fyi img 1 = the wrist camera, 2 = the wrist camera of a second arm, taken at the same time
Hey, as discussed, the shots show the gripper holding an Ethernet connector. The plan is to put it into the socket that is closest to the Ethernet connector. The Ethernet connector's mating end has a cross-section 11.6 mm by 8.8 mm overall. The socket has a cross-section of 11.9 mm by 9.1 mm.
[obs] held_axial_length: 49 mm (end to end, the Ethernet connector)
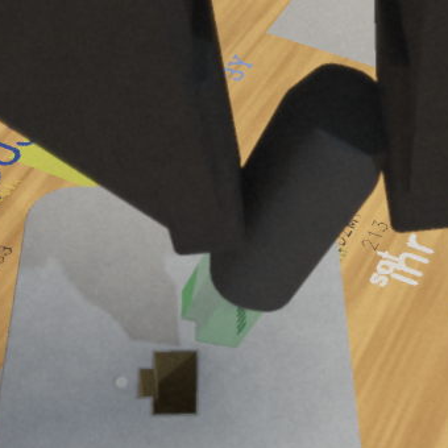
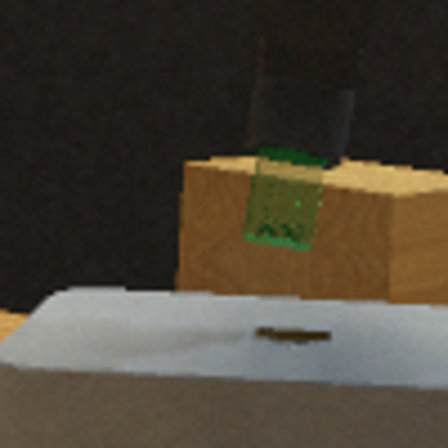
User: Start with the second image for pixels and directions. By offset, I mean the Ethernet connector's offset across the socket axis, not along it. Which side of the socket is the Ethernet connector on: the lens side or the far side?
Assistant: the far side

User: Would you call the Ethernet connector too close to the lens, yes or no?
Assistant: No

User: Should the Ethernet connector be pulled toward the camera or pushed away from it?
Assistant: pulled

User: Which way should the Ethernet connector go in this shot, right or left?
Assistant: It should go right.

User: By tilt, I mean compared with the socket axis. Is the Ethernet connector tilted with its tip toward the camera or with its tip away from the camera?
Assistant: It's tilted 20° with its tip toward the camera.

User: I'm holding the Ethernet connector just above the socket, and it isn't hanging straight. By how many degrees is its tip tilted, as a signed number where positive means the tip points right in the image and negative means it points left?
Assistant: -7°
